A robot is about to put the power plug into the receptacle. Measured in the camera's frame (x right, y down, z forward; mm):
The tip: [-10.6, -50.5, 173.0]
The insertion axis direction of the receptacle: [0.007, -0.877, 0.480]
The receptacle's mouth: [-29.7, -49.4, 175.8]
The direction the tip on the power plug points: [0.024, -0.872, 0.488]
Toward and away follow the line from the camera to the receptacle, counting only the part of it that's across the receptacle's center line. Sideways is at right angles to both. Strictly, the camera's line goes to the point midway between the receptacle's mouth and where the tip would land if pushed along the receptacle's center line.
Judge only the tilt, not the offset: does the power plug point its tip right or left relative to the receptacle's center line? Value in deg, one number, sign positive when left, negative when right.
-1.0
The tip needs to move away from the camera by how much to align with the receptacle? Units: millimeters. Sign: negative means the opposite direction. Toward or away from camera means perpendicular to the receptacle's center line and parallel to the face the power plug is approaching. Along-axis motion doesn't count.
6.1
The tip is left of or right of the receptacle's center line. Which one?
Right
